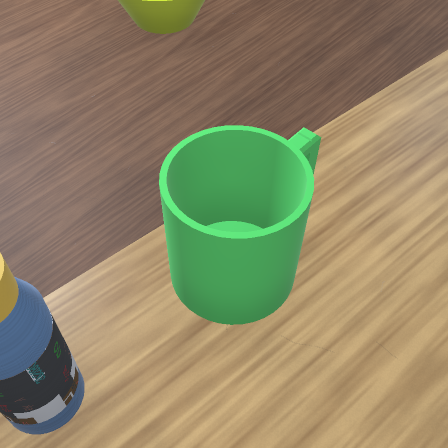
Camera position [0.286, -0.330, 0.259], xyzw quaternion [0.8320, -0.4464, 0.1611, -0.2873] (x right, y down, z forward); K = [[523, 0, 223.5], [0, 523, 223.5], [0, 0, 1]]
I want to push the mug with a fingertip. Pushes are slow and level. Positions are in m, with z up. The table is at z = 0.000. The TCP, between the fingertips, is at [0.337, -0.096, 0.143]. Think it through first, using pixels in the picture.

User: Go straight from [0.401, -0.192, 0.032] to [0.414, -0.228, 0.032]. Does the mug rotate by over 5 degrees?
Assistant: Center of mass: [241, 227]
Path: [124, 235] to [192, 249]
Looking along the push, its line passes 0.019 m right of the center of mass.
Pushing on the right turns it counterclockwise.
Answer: Yes
